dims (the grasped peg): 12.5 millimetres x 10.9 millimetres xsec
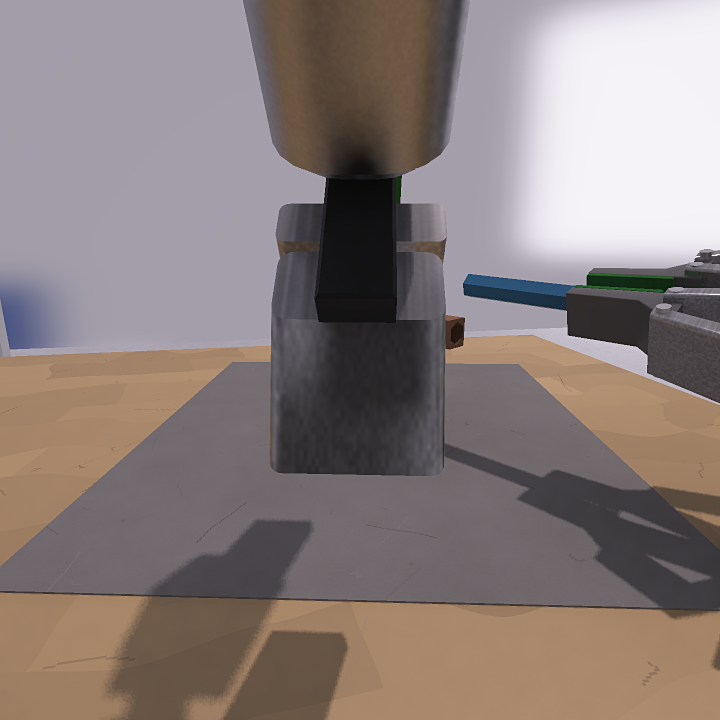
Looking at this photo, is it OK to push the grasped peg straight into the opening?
Not yet. Swing the grasped peg's back end 2.3° up in the image, pivoting on its tip. Twist it 17.3° clockwise, as seen from its back end. Move the grasped peg 25.5 mm down in the image and 5.9 mm away from the camera. Then slide it straight in.
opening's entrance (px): (456, 333)
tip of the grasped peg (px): (469, 285)
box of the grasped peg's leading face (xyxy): [462, 274, 475, 296]
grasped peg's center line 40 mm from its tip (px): (545, 295)
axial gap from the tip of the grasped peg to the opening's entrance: 6.8 mm
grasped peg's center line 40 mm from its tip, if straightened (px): (545, 291)
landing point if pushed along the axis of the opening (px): (457, 284)
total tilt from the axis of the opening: 2.3°
